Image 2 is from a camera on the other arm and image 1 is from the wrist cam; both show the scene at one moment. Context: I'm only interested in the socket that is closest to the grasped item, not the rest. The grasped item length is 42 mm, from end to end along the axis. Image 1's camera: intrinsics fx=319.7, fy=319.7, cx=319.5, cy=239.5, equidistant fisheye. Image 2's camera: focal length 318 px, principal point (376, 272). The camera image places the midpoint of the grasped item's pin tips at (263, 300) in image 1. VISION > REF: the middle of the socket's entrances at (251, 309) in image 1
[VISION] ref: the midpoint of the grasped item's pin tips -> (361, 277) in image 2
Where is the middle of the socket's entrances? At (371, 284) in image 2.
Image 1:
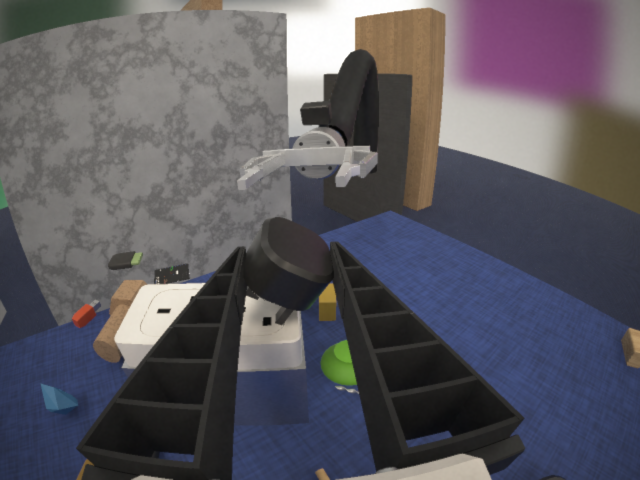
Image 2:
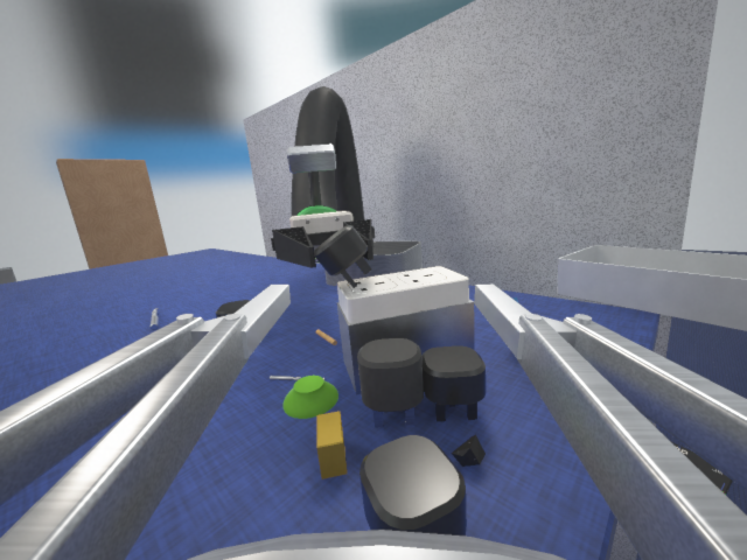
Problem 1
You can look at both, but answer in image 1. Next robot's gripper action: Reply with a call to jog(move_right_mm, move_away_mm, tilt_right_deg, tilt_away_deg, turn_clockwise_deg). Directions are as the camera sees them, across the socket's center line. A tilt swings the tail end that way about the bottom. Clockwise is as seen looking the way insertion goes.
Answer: jog(-7.6, 2.6, -30, 11, 0)
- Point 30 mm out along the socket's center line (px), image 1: (244, 264)
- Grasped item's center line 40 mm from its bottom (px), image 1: (298, 248)
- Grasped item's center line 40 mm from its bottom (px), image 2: (332, 240)
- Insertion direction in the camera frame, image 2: [0.09, 0.97, 0.24]
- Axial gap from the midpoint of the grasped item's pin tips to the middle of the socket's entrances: 7.1 mm
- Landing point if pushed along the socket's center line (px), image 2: (362, 285)
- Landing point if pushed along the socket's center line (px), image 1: (264, 310)

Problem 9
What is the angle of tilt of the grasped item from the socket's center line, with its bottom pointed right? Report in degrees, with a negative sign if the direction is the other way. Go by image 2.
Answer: 32

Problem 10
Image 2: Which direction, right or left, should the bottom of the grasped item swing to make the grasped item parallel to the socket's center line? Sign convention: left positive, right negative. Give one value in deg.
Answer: 32
